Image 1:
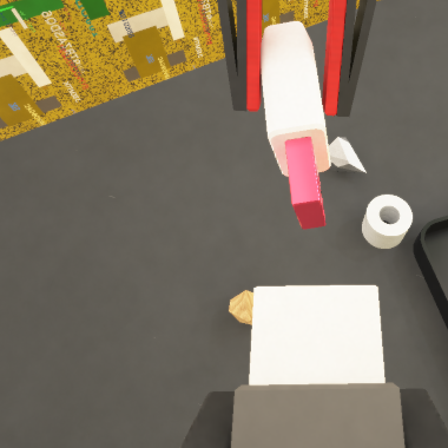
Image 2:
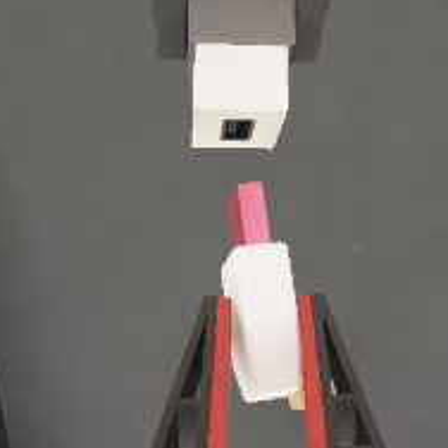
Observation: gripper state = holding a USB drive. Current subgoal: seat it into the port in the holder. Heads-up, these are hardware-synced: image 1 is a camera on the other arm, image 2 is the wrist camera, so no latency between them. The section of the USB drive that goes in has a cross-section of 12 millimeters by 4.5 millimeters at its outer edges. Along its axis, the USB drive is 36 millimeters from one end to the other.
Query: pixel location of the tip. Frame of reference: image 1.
(310, 216)
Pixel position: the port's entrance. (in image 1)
(316, 306)
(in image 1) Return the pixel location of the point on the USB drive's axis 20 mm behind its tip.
(297, 117)
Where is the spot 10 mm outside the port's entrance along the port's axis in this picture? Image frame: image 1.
(315, 250)
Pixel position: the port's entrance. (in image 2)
(237, 130)
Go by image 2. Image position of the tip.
(244, 193)
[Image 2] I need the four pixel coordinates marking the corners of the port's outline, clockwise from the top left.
(227, 120), (252, 120), (246, 139), (223, 139)
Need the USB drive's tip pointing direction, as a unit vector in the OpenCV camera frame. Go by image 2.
[-0.15, -0.91, 0.40]
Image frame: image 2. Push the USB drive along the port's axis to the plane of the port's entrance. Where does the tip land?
(243, 121)
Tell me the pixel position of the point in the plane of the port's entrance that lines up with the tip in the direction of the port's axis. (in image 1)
(311, 298)
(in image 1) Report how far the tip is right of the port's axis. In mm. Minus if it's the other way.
-0.8
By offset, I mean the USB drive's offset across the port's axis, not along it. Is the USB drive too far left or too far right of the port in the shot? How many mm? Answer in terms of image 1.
Left, 0.8 mm
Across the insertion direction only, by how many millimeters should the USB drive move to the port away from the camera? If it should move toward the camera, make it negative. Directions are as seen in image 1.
+5.2 mm
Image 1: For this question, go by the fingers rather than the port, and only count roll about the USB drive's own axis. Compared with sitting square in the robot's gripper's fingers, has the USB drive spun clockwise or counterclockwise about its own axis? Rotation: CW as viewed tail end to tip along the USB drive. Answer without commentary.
clockwise
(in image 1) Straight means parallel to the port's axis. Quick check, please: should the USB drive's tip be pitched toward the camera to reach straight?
Yes
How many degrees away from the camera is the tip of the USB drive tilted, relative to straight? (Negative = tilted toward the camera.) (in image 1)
4.7°
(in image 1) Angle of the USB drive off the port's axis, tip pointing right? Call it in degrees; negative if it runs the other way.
+6.7
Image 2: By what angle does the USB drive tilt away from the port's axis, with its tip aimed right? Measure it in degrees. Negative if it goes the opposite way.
-7.0
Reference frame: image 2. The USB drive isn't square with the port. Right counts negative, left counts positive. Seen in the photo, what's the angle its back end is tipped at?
-7.0°
